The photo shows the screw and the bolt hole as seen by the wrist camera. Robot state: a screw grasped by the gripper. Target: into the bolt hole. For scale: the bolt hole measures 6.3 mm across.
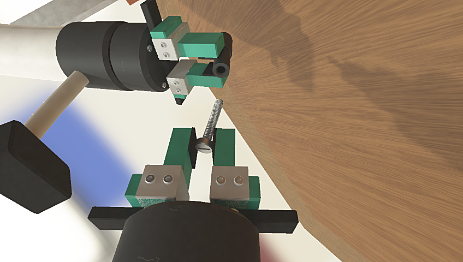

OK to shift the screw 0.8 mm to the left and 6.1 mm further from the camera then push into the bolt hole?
No. That move goes the wrong way. Tilt the screw's back end 10 deg to the right and 8 deg nearer to the camera, pivoting on its tip. Shift the screw 0.8 mm to the left and 6.1 mm nearer to the camera. Then push it straight in.
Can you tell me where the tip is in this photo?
(219, 101)
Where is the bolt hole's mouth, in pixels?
(221, 70)
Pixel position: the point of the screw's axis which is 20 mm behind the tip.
(212, 123)
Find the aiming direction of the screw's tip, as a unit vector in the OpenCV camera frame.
[0.21, -0.78, 0.59]
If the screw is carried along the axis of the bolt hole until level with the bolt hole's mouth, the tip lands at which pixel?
(221, 77)
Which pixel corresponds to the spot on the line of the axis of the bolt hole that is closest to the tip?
(218, 94)
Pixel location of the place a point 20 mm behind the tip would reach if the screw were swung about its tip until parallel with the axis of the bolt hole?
(217, 121)
